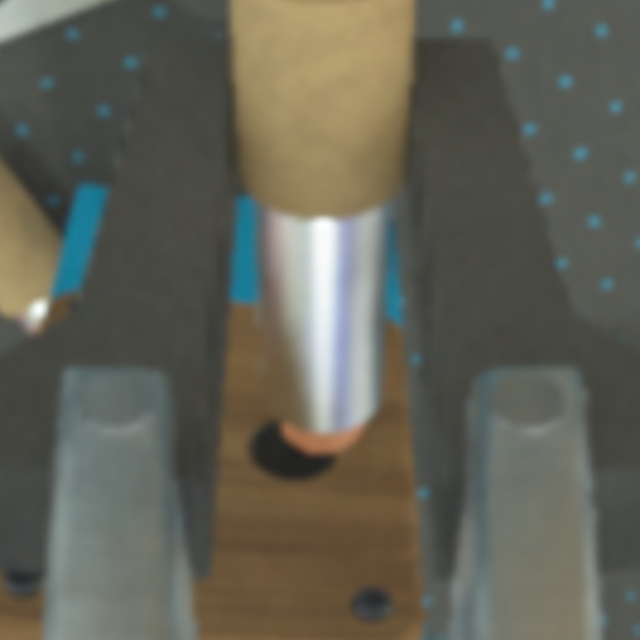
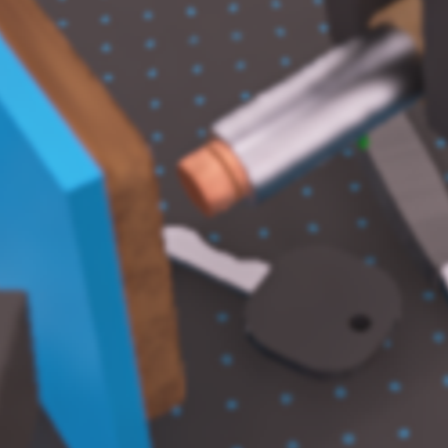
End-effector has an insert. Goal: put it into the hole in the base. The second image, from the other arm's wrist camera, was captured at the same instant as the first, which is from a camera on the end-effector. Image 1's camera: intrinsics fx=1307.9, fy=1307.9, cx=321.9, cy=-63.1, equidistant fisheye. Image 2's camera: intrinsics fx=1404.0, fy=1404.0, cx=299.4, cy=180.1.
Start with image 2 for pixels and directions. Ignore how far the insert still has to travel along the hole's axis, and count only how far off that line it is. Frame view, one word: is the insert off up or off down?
up
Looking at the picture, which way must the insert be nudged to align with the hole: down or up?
Down
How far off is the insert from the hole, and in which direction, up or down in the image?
1.0 mm up
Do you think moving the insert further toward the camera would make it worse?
Yes
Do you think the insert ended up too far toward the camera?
Yes
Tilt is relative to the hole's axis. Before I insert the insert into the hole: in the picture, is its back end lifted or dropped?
Lifted
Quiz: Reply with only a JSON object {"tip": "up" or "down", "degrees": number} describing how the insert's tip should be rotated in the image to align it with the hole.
{"tip": "up", "degrees": 7}
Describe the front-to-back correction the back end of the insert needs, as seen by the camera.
Leaning away from the camera
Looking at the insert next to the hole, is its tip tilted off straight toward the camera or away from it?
Its tip is tilted off away from the camera.
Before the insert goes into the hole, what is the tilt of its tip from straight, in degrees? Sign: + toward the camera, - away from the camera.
-2°
